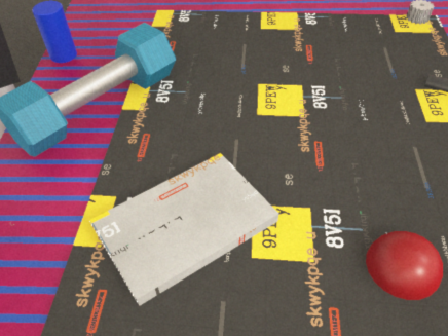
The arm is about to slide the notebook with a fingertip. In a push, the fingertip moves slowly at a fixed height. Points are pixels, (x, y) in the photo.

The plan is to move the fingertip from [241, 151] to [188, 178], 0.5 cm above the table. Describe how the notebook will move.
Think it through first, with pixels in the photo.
In the photo, it goes mostly left.
The center of mass is at [184, 220].
The push's line passes above the center of mass.
Pushing left, above the center of mass, turns it counterclockwise.
Answer: It slides, and turns counterclockwise by about 15° (seen from above).
